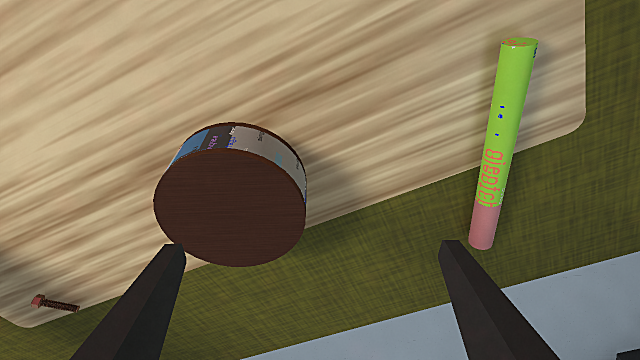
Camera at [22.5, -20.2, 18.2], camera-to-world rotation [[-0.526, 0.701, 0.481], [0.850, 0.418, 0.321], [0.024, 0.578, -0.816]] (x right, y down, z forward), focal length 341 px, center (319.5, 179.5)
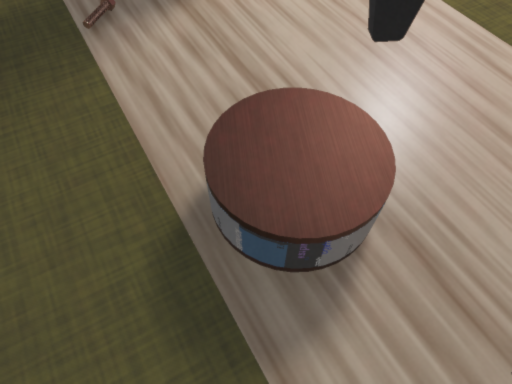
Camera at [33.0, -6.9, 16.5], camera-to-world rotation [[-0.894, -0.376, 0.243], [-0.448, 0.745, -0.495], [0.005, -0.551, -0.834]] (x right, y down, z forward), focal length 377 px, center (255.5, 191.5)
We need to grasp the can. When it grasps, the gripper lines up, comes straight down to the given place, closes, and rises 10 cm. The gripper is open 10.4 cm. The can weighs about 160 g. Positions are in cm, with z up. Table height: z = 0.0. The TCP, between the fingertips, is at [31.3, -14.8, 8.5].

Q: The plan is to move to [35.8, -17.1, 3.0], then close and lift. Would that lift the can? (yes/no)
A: yes
